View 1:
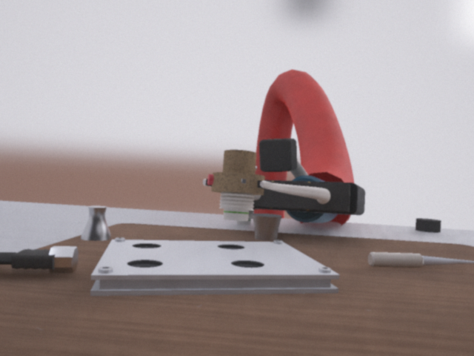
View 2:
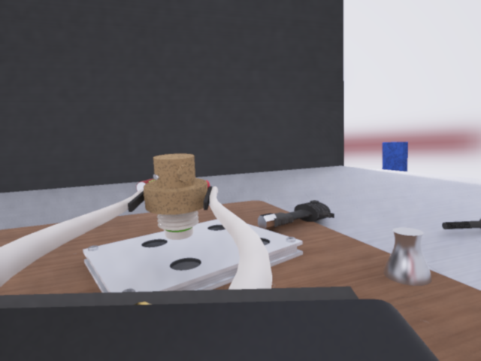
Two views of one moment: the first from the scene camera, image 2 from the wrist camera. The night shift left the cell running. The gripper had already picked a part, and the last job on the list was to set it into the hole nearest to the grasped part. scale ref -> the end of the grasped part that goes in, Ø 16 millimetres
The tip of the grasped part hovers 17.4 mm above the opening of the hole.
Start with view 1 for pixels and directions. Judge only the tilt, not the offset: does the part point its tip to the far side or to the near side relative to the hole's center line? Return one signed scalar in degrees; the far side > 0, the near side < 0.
-6
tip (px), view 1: (235, 220)
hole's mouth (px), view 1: (231, 246)
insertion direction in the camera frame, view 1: [-0.05, 1.00, 0.02]
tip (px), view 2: (179, 234)
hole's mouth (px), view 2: (185, 263)
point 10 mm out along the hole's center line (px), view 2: (184, 246)
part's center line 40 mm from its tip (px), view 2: (174, 164)
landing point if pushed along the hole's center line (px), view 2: (181, 263)
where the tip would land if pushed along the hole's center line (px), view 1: (234, 247)
